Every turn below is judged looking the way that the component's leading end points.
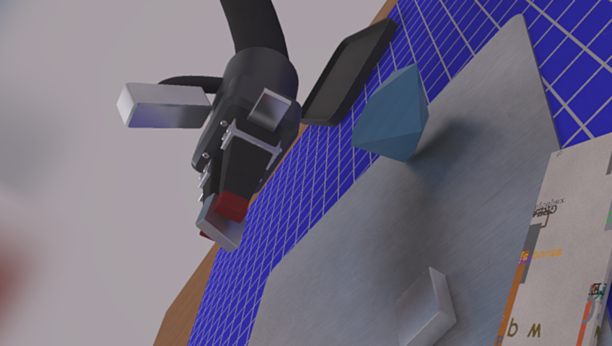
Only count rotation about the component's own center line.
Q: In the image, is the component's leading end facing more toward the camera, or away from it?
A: toward
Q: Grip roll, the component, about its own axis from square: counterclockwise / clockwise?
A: counterclockwise
